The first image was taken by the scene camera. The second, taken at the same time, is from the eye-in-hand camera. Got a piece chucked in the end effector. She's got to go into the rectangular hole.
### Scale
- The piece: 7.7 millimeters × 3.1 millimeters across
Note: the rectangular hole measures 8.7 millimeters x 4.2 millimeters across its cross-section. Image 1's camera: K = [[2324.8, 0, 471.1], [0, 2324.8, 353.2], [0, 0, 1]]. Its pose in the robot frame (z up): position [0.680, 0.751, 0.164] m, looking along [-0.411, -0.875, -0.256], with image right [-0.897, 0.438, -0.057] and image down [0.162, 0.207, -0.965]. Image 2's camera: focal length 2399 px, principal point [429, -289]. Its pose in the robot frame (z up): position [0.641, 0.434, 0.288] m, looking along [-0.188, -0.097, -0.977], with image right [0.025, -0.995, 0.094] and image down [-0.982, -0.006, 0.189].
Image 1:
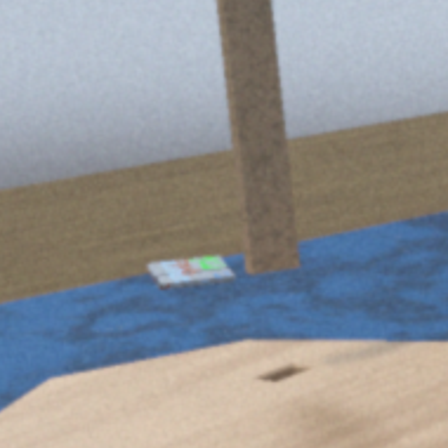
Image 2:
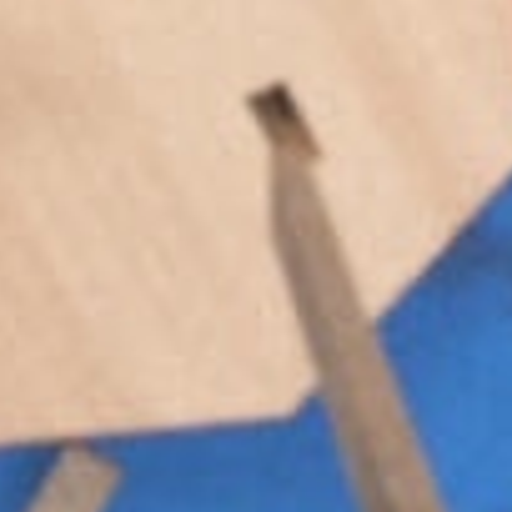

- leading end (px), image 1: [273, 270]
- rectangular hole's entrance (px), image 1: [284, 372]
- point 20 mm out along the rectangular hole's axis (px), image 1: [274, 245]
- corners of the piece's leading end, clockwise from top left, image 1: [246, 273], [292, 266], [300, 267], [253, 274]
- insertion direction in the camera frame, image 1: [0.06, 0.96, 0.26]
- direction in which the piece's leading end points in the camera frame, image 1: [0.09, 0.98, 0.16]
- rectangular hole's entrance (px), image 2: [283, 129]
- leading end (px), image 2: [285, 189]
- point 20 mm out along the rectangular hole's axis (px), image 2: [291, 212]
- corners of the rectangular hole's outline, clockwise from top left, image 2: [243, 100], [282, 81], [323, 158], [284, 177]
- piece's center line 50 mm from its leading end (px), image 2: [386, 473]
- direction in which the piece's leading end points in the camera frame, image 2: [-0.20, -0.20, 0.96]
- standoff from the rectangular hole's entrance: 16 mm
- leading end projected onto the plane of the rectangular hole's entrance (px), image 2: [279, 123]
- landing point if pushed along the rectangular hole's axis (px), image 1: [281, 373]
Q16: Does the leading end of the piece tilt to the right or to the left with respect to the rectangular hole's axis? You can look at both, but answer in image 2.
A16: left
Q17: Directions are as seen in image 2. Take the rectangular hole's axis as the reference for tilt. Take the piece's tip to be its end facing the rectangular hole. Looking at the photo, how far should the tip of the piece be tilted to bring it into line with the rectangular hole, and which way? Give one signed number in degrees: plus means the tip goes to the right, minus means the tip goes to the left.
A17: 6°
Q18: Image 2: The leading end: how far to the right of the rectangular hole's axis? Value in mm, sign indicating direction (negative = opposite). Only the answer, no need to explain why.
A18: 0
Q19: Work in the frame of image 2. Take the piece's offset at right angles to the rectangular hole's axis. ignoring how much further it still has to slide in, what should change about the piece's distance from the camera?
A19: make it farther
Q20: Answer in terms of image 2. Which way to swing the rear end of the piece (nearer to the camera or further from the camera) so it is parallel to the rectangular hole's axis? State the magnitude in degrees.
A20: nearer, 1°
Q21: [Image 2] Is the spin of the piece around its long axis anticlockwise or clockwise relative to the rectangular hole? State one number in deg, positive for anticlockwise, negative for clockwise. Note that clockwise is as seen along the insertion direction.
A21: -26
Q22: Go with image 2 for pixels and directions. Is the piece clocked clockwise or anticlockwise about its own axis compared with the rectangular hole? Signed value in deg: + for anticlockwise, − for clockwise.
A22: -26
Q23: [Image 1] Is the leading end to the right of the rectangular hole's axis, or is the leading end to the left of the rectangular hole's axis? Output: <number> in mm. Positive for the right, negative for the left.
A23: 0
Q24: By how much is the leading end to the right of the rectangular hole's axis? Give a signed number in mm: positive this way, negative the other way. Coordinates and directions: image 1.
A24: 0
